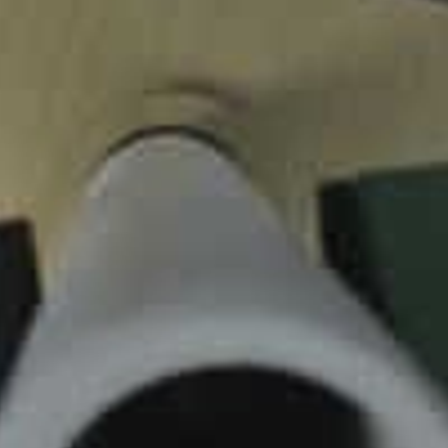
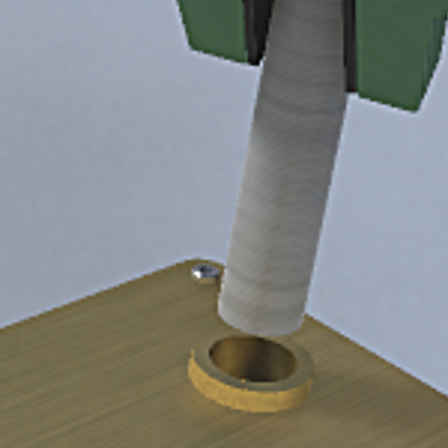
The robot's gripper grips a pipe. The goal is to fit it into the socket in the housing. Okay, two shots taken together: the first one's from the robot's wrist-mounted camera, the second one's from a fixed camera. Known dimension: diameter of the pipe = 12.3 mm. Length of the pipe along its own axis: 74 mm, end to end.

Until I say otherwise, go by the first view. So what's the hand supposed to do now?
It's lined up and straight, so slide it straight in.

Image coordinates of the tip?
(167, 222)

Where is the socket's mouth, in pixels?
(169, 210)

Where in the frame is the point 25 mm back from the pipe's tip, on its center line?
(176, 271)

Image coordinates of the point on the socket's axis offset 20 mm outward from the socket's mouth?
(174, 241)

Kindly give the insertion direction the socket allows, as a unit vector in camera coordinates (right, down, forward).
[-0.04, 0.10, 0.99]

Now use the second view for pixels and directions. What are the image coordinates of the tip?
(260, 313)

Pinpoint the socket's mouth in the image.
(253, 358)

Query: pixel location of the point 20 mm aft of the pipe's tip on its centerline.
(284, 188)

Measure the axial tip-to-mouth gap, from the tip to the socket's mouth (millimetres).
7.5

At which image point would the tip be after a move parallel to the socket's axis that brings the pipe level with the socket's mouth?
(251, 358)

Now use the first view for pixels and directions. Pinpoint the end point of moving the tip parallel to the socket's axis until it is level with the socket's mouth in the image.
(166, 211)
